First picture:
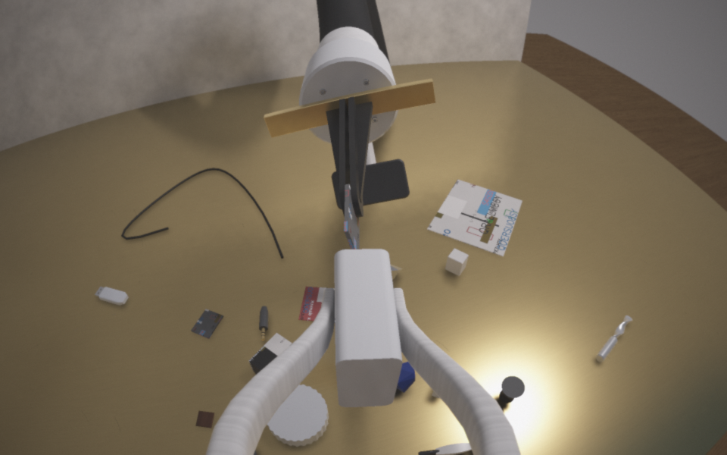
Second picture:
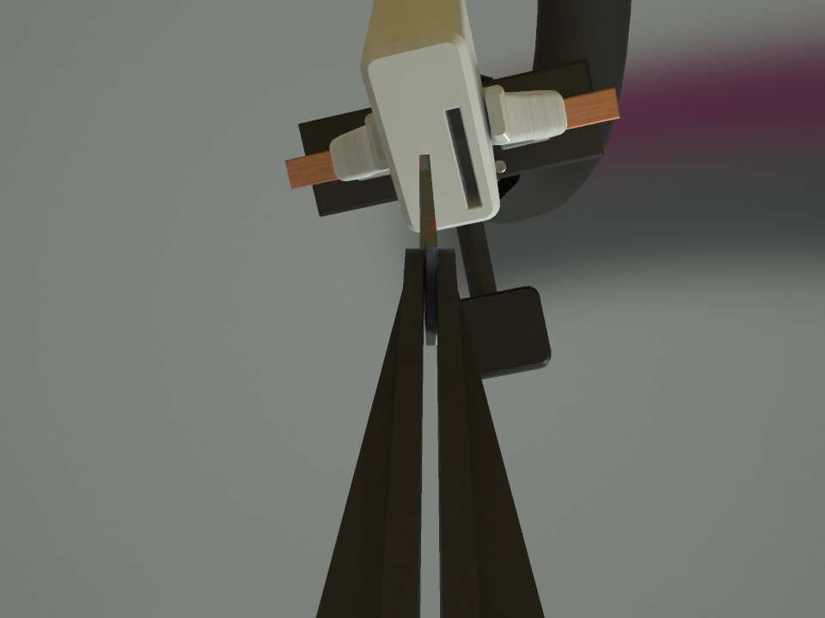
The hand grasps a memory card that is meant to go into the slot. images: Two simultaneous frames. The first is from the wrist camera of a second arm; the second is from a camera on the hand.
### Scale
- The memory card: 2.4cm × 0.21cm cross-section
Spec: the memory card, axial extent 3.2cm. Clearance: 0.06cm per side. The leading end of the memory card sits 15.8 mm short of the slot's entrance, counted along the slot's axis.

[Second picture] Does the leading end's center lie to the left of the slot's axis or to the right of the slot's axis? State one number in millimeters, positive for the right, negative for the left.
-8.9
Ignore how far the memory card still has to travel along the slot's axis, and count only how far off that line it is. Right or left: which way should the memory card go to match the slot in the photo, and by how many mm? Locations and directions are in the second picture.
Right, 8.9 mm
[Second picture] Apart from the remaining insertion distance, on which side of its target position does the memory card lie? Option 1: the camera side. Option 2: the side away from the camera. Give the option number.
2
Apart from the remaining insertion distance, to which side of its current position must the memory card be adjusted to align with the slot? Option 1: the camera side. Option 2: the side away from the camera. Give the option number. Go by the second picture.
1
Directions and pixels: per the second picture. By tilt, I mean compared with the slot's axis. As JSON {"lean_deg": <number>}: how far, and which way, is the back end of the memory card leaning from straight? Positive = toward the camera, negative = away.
{"lean_deg": -4}
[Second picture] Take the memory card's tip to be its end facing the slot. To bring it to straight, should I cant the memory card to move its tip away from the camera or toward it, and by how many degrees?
Tip away from the camera, 4°
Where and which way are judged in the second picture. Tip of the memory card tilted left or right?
Left
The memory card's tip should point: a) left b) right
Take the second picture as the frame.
b
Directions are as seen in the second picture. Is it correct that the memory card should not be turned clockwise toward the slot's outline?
Yes
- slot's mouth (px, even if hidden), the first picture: (373, 272)
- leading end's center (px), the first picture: (352, 247)
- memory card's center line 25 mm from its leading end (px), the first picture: (352, 209)
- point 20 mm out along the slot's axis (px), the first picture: (370, 241)
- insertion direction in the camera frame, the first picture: [0.05, 0.69, -0.72]
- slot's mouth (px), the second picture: (463, 160)
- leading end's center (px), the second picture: (424, 203)
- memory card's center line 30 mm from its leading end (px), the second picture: (431, 291)
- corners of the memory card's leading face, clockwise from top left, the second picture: (419, 154), (429, 154), (429, 248), (419, 248)
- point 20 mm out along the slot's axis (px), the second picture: (466, 202)
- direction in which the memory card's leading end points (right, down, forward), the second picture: [-0.03, -0.65, 0.76]
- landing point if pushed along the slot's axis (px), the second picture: (425, 170)
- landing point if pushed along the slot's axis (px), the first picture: (353, 272)
